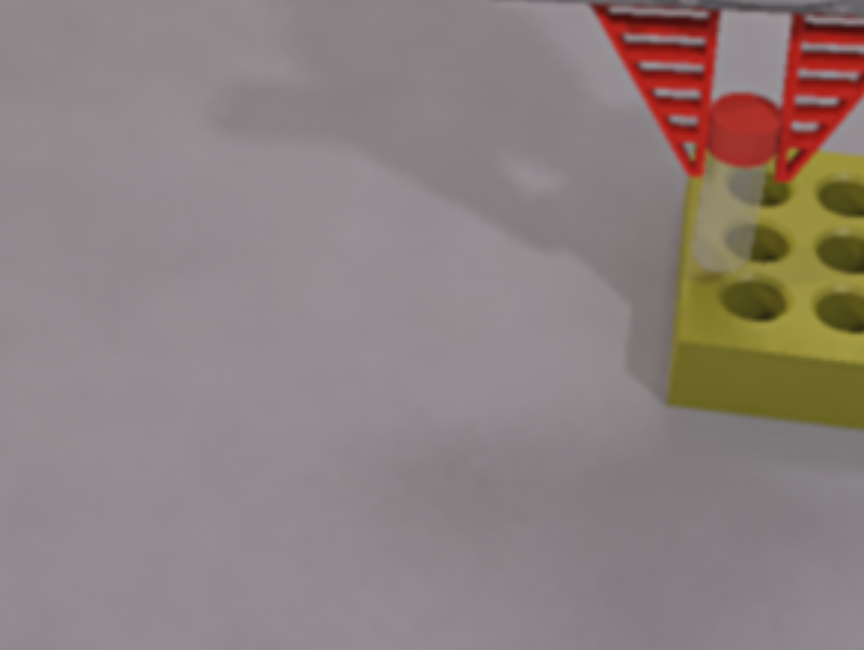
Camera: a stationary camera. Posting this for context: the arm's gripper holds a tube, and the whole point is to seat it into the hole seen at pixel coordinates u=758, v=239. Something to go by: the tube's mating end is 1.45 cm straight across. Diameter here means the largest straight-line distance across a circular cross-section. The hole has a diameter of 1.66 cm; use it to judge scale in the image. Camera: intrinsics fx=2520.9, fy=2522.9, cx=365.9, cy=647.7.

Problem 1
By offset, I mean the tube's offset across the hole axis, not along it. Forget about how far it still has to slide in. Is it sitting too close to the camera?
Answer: Yes

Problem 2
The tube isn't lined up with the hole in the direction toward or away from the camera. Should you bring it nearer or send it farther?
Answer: Farther

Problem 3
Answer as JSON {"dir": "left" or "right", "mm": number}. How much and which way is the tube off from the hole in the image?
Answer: {"dir": "left", "mm": 8.7}

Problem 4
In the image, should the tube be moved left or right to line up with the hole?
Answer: Right
